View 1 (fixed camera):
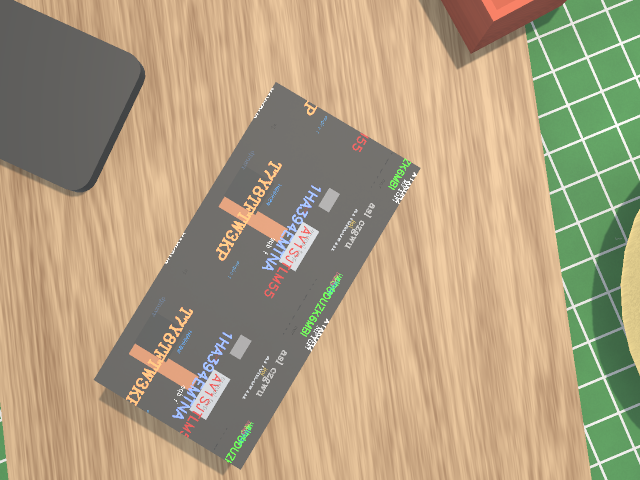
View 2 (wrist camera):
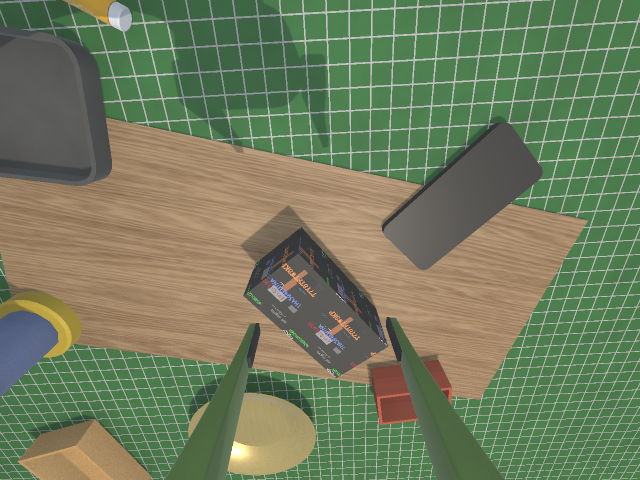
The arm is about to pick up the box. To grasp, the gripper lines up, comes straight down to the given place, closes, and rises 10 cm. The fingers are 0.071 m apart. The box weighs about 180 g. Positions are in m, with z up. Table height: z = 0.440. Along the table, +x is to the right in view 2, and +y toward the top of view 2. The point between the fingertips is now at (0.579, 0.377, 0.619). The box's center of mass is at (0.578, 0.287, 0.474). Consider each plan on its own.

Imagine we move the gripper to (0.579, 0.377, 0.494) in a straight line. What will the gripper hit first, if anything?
Nothing

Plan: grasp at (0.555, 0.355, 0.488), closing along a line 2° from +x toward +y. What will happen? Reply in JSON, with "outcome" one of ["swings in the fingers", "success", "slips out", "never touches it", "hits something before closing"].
{"outcome": "slips out"}
